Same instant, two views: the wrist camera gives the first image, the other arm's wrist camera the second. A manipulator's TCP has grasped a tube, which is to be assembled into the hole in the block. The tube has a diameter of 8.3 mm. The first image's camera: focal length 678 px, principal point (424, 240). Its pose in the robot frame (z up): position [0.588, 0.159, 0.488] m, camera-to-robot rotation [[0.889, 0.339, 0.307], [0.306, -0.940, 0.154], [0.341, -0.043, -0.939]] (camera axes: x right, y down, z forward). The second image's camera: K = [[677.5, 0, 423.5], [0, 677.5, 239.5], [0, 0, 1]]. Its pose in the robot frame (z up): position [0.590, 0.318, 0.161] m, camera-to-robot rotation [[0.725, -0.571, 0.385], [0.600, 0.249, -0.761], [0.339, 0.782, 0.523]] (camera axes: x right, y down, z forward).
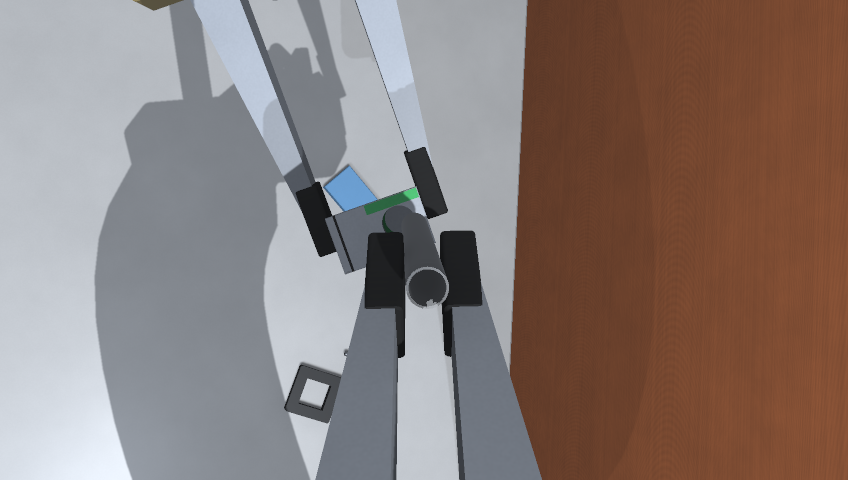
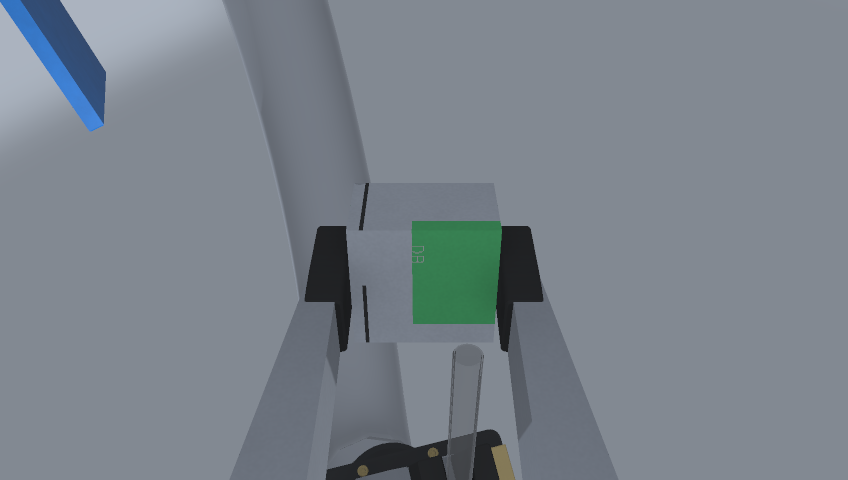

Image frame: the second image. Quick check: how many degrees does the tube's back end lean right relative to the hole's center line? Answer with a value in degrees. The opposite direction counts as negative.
-1

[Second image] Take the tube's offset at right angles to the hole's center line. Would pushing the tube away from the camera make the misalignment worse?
Yes

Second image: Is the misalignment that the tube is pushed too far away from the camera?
Yes

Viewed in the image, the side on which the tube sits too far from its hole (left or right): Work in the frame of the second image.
Right

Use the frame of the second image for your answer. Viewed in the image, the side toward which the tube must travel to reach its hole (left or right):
Left

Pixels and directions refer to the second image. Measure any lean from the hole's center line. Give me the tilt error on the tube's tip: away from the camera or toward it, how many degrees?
Toward the camera, 5°

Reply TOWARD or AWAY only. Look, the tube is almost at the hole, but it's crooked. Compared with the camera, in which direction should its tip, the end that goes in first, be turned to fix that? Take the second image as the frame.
AWAY
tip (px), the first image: (414, 225)
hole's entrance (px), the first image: (399, 222)
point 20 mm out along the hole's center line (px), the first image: (398, 225)
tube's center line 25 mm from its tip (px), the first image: (417, 237)
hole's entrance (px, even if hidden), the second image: (451, 316)
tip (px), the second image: (468, 355)
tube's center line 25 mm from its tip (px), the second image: (463, 413)
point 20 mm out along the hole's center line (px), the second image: (450, 374)
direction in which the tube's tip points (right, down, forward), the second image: [0.01, -0.78, -0.63]
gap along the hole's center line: 15 mm
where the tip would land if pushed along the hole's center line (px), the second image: (470, 311)
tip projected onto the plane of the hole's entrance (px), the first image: (414, 222)
